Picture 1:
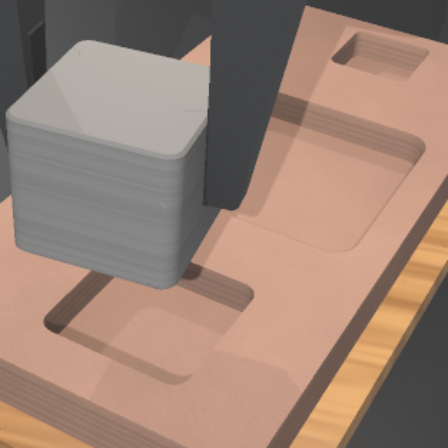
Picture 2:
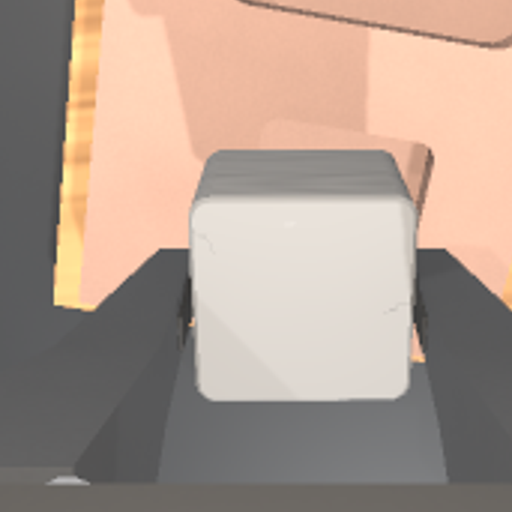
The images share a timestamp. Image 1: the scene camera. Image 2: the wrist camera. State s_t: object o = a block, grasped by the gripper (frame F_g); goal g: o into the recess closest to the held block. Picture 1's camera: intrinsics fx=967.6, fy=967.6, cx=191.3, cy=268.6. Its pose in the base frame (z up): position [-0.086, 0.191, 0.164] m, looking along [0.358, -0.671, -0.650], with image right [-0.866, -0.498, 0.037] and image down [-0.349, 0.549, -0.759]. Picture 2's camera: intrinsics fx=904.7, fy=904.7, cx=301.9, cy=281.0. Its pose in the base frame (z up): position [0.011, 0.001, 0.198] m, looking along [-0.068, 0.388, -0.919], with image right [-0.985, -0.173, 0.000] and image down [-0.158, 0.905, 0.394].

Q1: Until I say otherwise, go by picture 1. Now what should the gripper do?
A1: Twist the block 9.9° clockwise, as seen from its rear end. Move the block 5.8 mm right and 4.2 mm towards the camera. Then guide it straight in.
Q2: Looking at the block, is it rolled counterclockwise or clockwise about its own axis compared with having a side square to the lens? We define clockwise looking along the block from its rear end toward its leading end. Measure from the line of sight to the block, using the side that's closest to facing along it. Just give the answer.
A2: Clockwise
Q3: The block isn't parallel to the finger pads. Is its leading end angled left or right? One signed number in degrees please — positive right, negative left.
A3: -0.8
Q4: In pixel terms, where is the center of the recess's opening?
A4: [151, 306]
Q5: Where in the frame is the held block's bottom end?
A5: [123, 223]
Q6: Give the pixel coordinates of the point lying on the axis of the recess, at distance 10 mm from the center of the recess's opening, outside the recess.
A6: [151, 271]
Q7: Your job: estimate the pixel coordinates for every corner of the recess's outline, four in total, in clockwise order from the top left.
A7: [35, 324], [126, 236], [260, 289], [180, 390]
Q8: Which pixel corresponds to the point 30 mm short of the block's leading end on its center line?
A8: [125, 94]
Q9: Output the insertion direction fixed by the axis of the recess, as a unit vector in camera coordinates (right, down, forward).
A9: [-0.04, 0.76, 0.65]
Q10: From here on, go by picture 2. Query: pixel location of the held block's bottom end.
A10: [300, 239]
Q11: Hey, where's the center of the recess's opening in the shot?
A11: [334, 213]
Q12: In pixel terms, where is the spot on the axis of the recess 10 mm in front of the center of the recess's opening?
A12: [336, 230]
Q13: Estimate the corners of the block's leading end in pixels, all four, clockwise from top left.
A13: [208, 152], [393, 151], [386, 320], [214, 321]
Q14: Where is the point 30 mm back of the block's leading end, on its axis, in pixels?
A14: [303, 304]
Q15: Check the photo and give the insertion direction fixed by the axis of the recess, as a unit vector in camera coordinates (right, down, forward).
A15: [0.00, -0.39, 0.92]
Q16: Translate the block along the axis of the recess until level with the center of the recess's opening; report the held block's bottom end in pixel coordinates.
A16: [300, 206]
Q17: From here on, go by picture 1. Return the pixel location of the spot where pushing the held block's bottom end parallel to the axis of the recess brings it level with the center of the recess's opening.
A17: [124, 293]
